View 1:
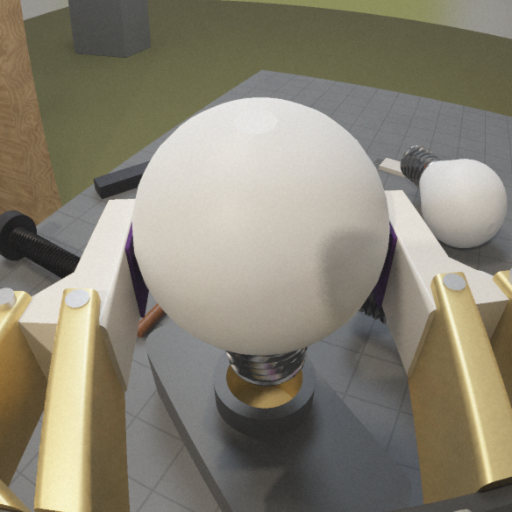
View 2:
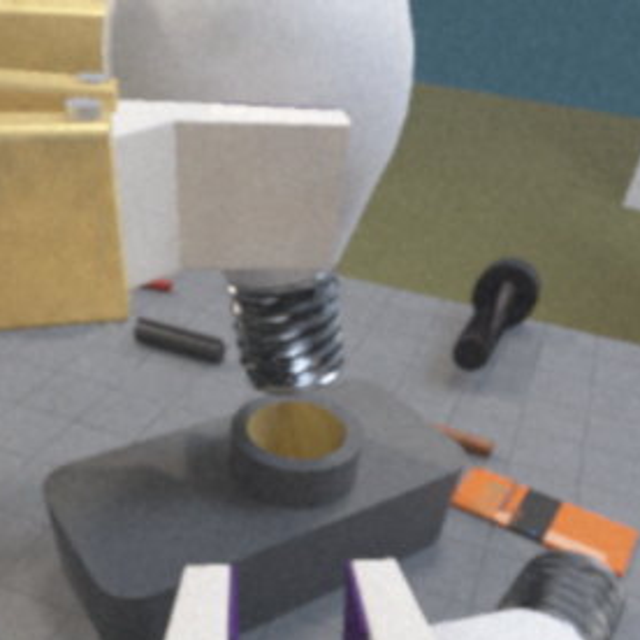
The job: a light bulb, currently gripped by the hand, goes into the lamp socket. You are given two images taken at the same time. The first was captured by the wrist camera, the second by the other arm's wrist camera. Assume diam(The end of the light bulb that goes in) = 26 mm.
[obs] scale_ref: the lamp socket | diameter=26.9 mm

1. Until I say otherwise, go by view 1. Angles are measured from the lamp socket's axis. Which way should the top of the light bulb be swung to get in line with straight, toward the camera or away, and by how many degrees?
Away from the camera, 11°
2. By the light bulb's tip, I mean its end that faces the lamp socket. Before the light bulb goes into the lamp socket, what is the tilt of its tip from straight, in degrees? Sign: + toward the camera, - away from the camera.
-11°
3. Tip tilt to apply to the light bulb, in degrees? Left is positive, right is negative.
+2°
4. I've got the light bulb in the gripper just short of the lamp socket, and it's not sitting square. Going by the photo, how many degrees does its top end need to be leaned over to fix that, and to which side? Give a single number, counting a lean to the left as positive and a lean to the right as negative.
-2°
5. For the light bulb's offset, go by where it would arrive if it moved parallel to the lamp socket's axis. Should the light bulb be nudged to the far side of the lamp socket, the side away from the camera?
Yes
